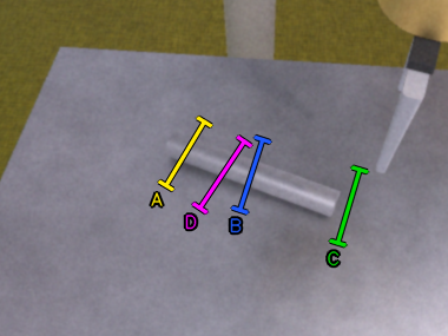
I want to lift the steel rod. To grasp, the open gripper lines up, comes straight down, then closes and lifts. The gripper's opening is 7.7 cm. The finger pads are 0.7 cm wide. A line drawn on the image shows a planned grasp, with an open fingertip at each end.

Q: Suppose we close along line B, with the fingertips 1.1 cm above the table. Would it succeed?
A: Yes
